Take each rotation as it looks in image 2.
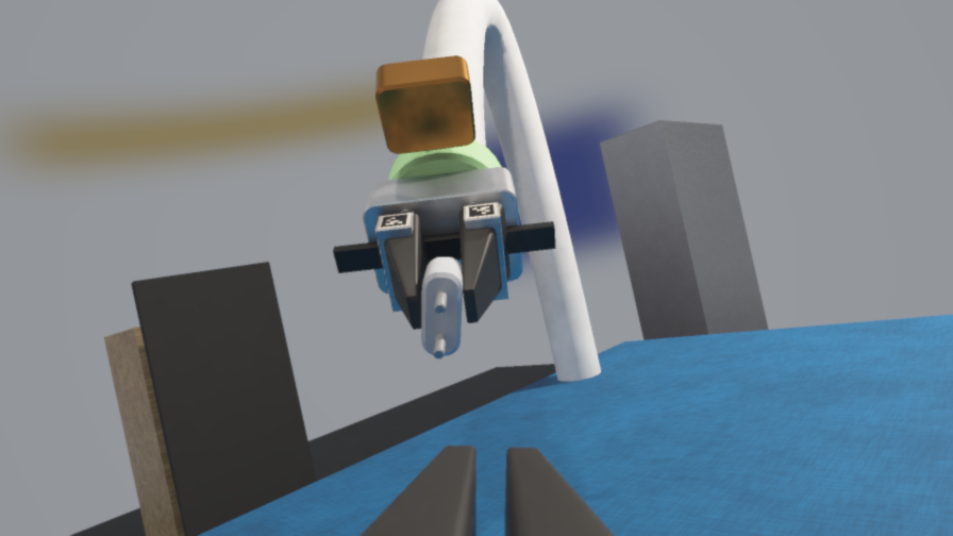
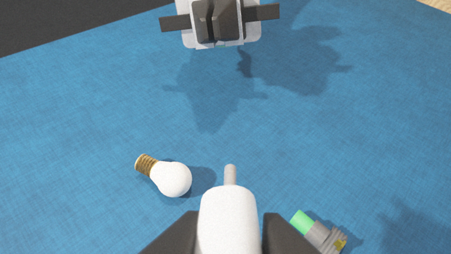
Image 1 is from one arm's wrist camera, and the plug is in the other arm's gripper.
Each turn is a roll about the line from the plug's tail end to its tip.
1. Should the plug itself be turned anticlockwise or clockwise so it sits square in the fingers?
clockwise
